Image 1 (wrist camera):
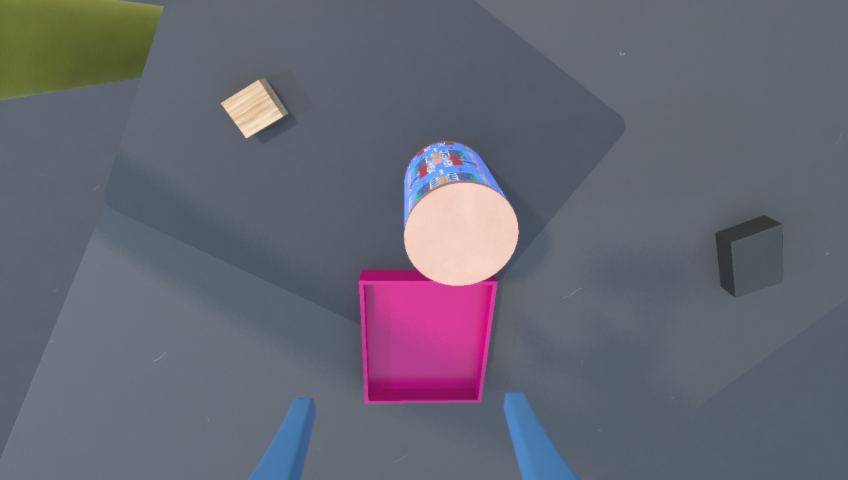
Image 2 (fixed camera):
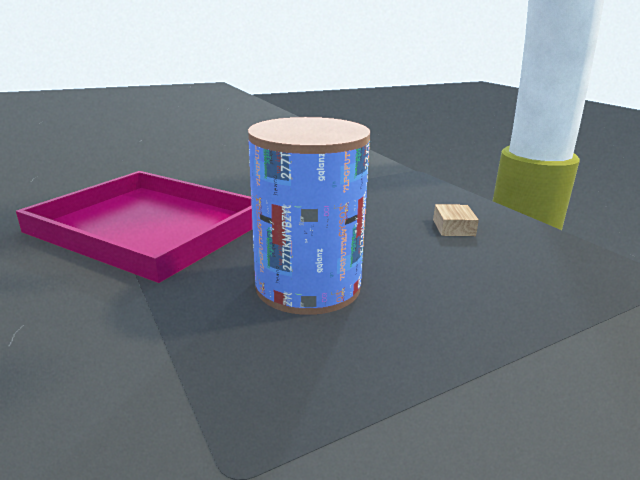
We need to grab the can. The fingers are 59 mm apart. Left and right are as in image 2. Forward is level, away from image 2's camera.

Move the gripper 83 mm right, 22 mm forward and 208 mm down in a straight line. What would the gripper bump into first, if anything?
Nothing
